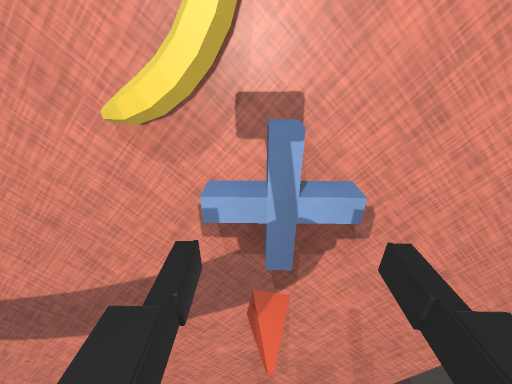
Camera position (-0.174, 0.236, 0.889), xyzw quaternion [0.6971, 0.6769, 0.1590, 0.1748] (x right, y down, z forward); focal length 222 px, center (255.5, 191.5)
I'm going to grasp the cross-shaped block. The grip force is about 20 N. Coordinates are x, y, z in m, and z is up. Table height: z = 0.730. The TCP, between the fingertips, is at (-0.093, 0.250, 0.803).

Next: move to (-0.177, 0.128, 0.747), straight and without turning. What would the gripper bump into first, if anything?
The banana

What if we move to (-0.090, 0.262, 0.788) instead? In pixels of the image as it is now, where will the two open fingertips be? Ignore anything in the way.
(228, 238) and (388, 240)

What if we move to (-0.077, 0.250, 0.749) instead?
(220, 219) and (342, 220)

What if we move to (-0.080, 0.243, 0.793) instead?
(196, 258) and (355, 260)

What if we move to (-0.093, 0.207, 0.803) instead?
(119, 255) and (297, 257)

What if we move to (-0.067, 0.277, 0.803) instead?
(254, 288) and (420, 291)

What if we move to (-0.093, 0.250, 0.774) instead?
(211, 221) and (359, 222)

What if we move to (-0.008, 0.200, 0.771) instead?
(164, 306) and (276, 308)
